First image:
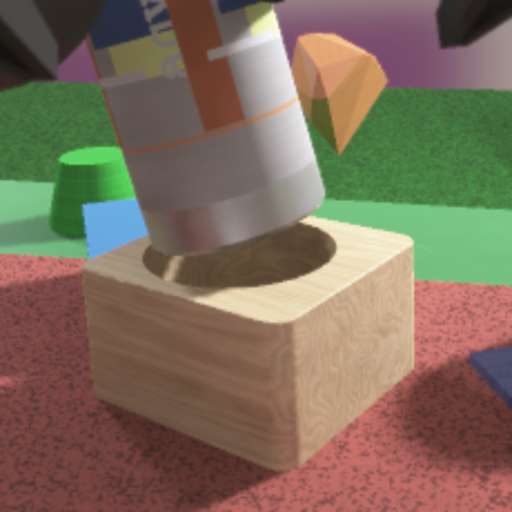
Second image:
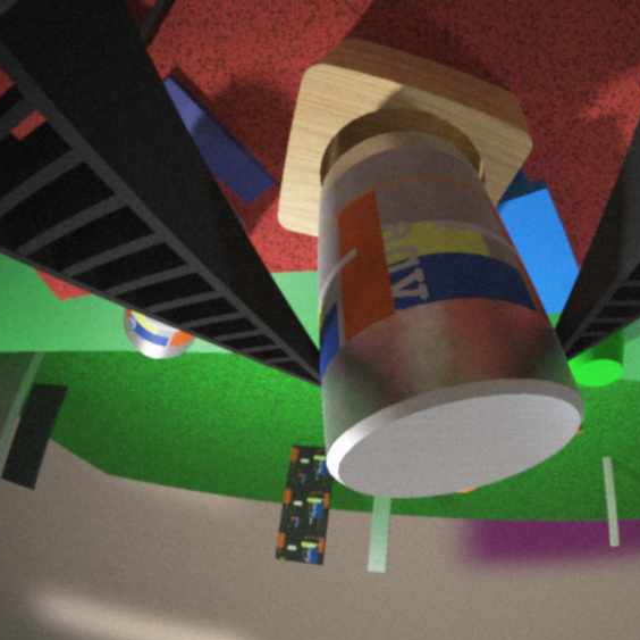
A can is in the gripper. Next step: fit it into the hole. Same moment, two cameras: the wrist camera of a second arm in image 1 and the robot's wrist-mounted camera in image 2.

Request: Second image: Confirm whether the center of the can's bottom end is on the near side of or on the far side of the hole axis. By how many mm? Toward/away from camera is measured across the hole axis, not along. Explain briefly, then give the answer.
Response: The second image: leading end at (399, 200), hole at (400, 182)
The first image: leading end at (239, 222), hole at (239, 249)
Let g be the gap along the axis, d the offset away from the second image's camera, and s the offset to the right in the second image
s ≈ 1.1 mm
In the second image it looks 7.1 mm out along the axis: 0.52 g + 0.85 d - 0.01 s = 7.1
In the first image it looks 9.4 mm out along the axis: 0.93 g + 0.3 d + 0.19 s = 9.4
Solving: g = 9.0 mm, d = 2.9 mm
Answer: 2.9 mm to the far side
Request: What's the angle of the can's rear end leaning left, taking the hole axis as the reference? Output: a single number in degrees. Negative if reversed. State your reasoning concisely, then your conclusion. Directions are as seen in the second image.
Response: Leading end at (399, 200)
50 mm back along its center line: (420, 285)
If it were straight, that would be at (381, 288)
The difference has a component of 37.1 px right
At about 3.19 px/mm, that's 37.1 / 3.19 = 11.6 mm
Its rear end leans asin(11.6 / 50) = 13° that way, so its leading end points left
Answer: -13
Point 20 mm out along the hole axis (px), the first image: (236, 194)
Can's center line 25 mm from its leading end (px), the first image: (219, 155)
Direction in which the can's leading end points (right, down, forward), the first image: [0.28, 0.95, 0.16]
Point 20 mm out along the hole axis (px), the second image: (394, 209)
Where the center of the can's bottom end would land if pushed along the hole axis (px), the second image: (402, 188)
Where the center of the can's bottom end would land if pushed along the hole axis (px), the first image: (241, 246)
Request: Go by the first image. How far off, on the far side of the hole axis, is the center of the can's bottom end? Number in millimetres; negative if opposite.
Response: 3.0
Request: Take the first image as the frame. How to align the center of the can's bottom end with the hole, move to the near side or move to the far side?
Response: Near side
